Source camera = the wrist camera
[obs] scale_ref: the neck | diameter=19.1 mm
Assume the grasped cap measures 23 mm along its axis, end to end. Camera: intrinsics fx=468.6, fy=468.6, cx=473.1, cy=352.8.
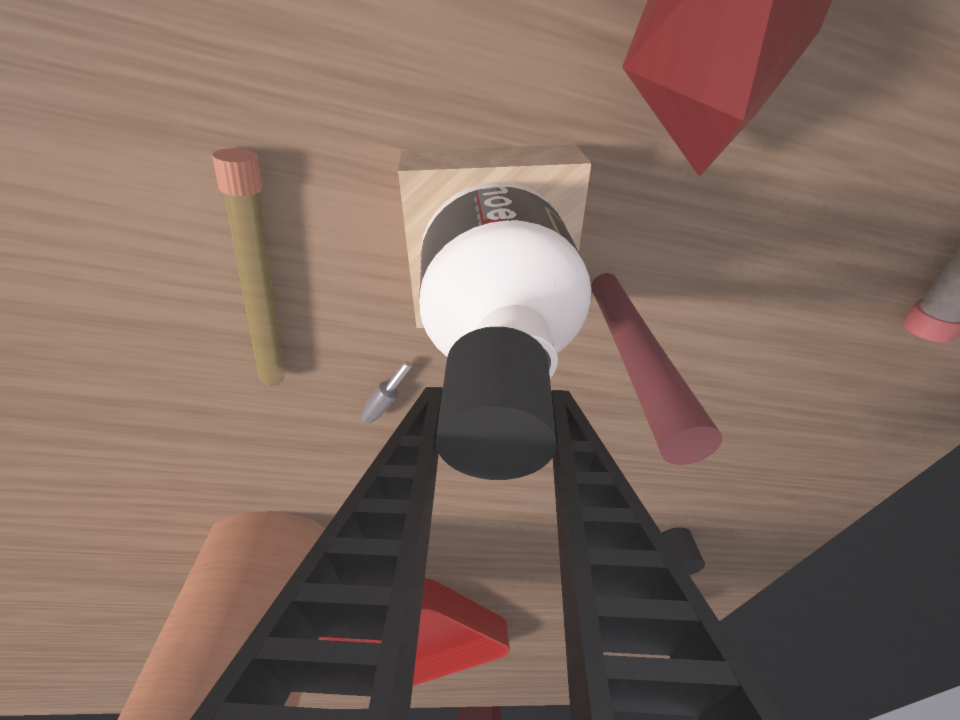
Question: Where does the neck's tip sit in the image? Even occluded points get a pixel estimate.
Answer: (519, 366)

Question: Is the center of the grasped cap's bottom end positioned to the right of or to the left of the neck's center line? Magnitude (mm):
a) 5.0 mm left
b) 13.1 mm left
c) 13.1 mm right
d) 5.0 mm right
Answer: a

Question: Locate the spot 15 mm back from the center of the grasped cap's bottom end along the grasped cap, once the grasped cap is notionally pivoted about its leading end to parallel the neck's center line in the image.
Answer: (505, 413)

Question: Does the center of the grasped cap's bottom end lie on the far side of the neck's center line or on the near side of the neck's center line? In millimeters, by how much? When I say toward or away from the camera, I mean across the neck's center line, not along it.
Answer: 5.1 mm to the near side

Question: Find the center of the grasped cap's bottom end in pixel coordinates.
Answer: (497, 365)

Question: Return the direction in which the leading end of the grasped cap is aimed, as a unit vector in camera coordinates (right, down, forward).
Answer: [0.05, -0.67, 0.74]

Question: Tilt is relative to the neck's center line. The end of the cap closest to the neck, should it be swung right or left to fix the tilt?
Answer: It should be swung left.

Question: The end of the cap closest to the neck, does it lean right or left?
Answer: It leans right.

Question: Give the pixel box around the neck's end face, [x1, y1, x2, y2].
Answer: [480, 335, 558, 394]

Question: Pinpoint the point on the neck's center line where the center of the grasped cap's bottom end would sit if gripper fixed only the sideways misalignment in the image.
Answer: (521, 376)

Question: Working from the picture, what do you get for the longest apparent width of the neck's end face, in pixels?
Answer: 79

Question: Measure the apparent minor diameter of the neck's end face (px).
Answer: 58

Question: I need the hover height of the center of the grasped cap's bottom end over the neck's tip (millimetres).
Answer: 3.6

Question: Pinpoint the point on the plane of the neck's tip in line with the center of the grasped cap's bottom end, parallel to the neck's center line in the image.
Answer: (495, 354)
